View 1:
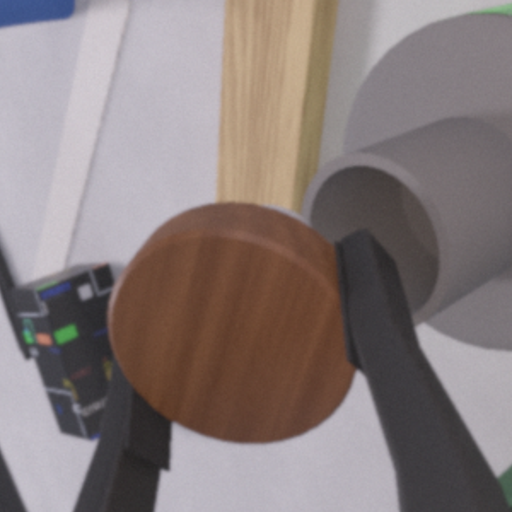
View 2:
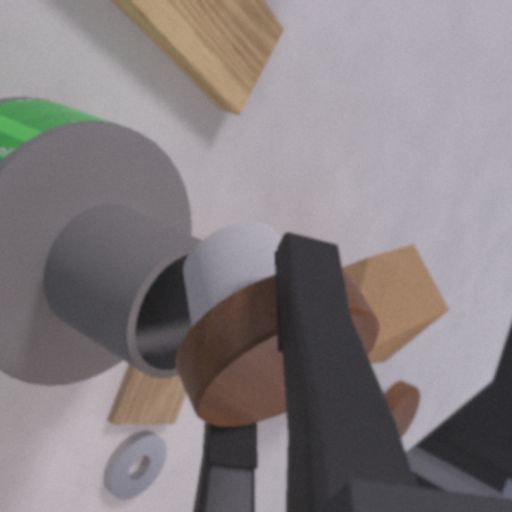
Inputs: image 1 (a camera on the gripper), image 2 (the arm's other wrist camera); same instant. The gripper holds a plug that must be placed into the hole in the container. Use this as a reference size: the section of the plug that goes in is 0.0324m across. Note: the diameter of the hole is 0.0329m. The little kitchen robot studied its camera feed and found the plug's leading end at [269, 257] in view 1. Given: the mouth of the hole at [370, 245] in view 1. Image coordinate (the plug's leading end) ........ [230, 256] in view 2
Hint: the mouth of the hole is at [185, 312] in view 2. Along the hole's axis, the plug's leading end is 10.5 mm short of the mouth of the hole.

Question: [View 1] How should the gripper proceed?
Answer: Swing the plug's back end 20° up in the image and 25° away from the camera, pivoting on its leading end. Move the plug 7 mm down in the image and 18 mm towards the camera. Then guide it straight in.
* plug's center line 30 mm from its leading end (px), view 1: [235, 333]
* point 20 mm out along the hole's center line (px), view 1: [304, 277]
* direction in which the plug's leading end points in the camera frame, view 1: [0.20, -0.52, 0.83]
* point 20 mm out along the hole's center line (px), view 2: [241, 342]
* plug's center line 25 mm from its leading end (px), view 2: [273, 339]
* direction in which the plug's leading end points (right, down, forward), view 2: [-0.42, -0.80, 0.42]
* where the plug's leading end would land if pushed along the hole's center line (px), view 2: [200, 243]
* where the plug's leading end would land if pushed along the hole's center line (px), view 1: [302, 242]
